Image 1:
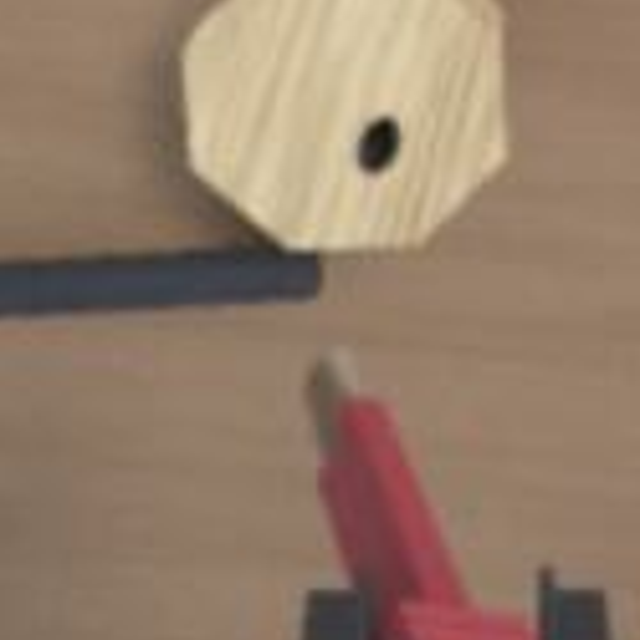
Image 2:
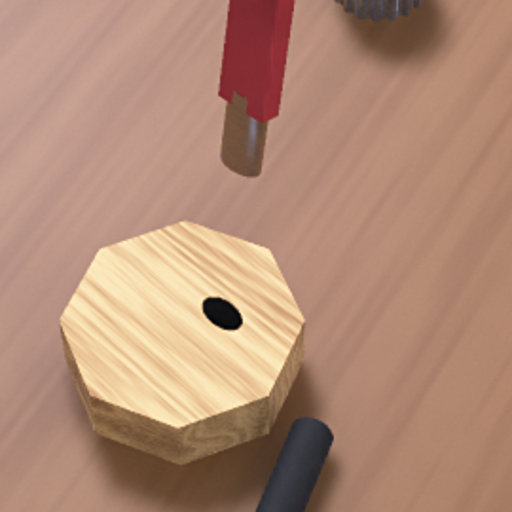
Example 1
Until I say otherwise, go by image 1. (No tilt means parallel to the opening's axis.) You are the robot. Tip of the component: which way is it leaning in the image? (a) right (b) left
b
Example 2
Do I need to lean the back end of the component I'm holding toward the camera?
No.
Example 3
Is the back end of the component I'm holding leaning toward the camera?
Yes.
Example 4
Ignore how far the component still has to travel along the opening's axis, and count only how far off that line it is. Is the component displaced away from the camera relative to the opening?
Yes
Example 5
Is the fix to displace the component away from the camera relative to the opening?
No
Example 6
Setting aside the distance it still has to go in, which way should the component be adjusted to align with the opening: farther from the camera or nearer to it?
Nearer
